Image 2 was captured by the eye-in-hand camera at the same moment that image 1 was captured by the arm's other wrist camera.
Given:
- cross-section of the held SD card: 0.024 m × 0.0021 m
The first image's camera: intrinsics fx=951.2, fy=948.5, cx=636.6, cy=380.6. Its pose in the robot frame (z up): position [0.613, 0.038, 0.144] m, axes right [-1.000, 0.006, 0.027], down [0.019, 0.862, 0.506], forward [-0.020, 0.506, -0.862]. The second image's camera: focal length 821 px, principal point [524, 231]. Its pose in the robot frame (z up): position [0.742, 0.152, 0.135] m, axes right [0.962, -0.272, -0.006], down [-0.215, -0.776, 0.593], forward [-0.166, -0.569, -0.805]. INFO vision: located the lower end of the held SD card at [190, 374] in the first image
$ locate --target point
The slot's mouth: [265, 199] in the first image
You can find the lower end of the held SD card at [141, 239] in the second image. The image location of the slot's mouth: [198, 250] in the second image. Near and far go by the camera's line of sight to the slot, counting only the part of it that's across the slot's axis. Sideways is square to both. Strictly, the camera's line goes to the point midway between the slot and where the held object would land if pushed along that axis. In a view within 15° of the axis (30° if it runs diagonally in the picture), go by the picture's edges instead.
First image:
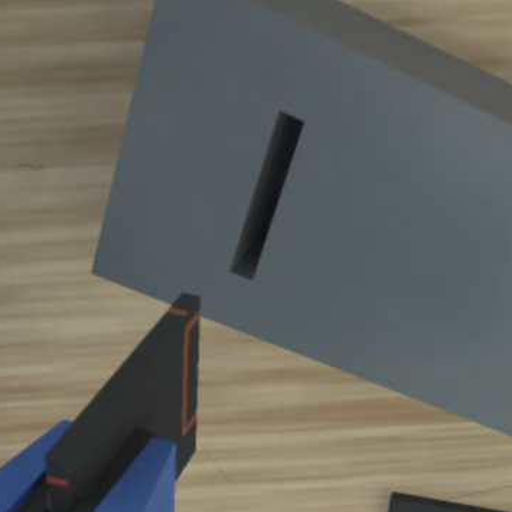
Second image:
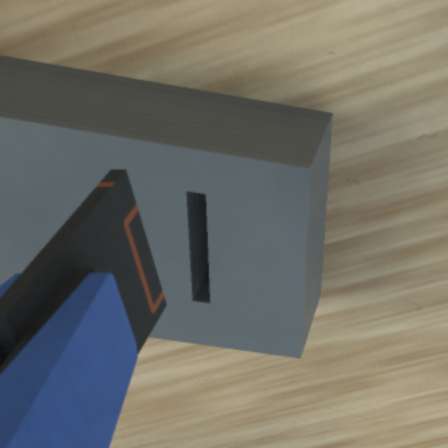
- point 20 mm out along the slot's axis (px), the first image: [212, 257]
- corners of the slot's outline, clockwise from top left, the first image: [279, 110], [304, 121], [252, 281], [229, 271]
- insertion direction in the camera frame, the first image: [-0.03, -0.51, 0.86]
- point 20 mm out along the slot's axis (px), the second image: [157, 326]
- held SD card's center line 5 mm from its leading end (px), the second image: [127, 259]
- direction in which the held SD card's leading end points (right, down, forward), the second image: [0.00, -0.55, 0.84]
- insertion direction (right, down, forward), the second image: [0.01, -0.59, 0.81]
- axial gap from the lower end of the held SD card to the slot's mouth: 19.7 mm
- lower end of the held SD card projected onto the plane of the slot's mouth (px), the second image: [186, 168]
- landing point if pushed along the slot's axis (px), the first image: [242, 306]
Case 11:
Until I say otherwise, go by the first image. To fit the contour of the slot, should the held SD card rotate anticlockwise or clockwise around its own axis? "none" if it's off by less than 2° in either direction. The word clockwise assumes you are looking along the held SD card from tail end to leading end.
clockwise
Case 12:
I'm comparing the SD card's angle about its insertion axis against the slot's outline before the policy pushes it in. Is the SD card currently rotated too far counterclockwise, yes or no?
Yes.
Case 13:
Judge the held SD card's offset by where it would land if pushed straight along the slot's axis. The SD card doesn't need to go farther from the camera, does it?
No, it doesn't.
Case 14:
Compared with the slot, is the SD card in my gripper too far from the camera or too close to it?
It's too far from the camera.
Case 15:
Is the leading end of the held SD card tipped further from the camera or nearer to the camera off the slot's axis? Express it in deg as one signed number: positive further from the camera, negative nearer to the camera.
-3
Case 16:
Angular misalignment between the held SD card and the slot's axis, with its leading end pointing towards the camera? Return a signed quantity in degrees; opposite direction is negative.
3
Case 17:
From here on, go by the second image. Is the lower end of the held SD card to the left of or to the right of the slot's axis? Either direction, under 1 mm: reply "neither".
left
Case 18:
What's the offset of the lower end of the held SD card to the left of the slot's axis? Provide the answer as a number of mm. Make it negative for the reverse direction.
8.4
